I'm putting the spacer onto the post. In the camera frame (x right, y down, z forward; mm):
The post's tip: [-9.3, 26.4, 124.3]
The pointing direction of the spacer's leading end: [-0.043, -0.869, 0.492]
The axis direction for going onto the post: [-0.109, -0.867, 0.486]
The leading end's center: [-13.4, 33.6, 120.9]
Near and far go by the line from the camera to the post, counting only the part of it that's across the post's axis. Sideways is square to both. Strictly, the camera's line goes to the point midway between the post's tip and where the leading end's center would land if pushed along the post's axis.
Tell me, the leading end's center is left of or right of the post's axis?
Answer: left
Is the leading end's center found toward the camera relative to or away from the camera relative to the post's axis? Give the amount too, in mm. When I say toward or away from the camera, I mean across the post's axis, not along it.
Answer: 1 mm away
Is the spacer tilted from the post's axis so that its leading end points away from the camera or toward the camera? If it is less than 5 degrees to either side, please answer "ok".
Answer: ok
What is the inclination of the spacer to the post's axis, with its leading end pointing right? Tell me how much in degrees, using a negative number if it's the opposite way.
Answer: 4
